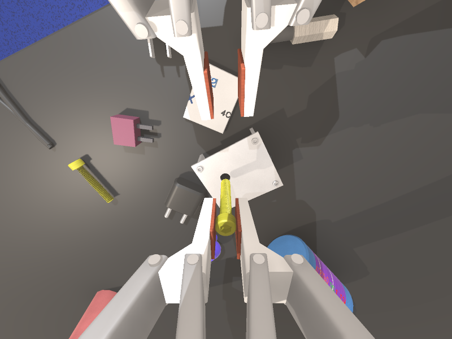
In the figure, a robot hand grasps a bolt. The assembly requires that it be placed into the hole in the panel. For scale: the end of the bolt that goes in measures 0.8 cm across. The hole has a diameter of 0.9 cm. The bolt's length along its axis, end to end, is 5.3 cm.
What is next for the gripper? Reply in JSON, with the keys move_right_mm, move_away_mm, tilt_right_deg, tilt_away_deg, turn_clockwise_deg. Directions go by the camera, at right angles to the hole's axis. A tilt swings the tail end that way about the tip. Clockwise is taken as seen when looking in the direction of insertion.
{"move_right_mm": -0.3, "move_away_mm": 0.2, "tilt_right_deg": 0, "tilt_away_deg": 0, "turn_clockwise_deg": 0}

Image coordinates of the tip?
(225, 182)

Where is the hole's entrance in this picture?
(225, 177)

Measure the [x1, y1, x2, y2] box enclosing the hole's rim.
[220, 173, 230, 182]

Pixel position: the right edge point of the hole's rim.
(230, 177)

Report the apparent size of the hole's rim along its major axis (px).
10 px

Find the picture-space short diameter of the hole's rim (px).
9 px

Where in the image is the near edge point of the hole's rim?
(225, 173)

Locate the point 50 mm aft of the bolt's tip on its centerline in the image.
(225, 225)

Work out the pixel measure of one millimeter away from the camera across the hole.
1.0

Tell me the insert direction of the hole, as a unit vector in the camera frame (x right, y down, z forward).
[0.00, -0.44, 0.90]

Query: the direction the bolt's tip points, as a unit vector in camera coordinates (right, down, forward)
[0.00, -0.44, 0.90]

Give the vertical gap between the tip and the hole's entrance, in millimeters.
8.9 mm

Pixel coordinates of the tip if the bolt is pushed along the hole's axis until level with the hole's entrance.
(225, 177)
